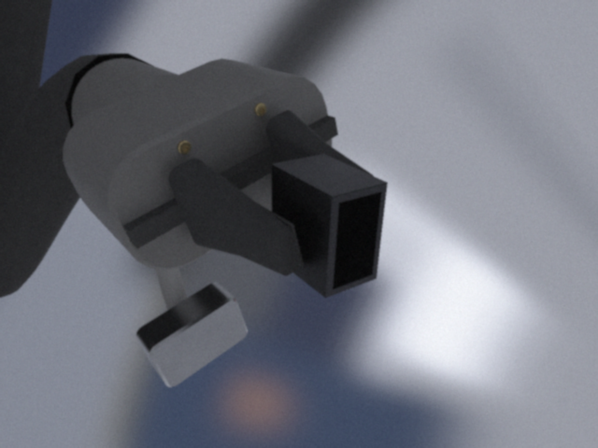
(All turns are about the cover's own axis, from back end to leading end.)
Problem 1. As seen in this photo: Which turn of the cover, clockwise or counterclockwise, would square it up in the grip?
Counterclockwise
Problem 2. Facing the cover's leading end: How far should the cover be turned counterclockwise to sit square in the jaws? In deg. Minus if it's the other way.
17
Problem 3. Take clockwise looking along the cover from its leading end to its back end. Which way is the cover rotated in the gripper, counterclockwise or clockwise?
Clockwise
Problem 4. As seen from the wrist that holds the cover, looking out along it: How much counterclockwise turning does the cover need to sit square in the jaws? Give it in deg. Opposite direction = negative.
-17
